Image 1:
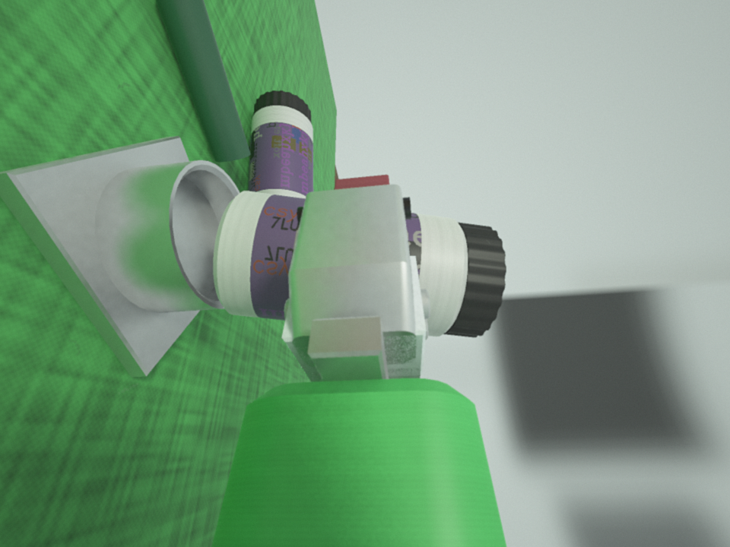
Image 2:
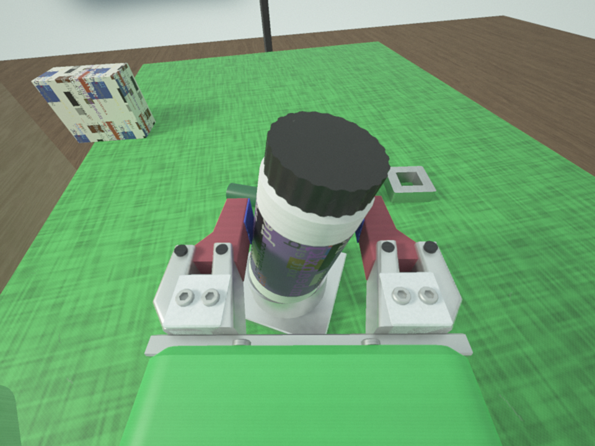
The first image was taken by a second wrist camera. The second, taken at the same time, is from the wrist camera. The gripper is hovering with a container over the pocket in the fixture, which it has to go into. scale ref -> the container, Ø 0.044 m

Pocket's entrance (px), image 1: (221, 236)
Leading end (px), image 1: (238, 252)
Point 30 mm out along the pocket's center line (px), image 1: (298, 229)
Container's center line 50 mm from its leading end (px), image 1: (375, 269)
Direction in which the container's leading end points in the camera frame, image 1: [-0.99, -0.12, -0.06]
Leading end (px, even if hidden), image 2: (285, 268)
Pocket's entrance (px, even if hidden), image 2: (286, 263)
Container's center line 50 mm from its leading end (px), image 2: (304, 217)
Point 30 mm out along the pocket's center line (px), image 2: (283, 235)
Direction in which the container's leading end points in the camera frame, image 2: [-0.20, 0.60, 0.77]
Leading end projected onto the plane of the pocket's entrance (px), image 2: (286, 276)
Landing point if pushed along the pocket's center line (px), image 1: (214, 254)

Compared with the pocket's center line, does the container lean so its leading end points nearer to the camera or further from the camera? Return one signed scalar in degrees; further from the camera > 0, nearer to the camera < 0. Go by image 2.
+5

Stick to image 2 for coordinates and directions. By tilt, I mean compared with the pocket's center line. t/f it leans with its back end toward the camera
true

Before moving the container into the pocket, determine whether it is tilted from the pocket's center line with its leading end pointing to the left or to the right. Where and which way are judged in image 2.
Left

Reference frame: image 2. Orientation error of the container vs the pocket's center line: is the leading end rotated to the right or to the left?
Left

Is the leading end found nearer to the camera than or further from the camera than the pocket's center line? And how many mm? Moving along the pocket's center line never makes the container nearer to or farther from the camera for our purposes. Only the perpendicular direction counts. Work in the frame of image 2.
Nearer, 9 mm

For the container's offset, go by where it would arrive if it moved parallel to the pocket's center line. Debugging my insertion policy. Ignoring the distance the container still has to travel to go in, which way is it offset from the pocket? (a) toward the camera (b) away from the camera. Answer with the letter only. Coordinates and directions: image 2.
a

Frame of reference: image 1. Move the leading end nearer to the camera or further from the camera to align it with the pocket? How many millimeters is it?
Further, 7 mm

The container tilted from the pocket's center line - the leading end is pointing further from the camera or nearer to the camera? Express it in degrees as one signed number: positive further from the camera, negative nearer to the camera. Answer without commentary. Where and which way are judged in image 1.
-7
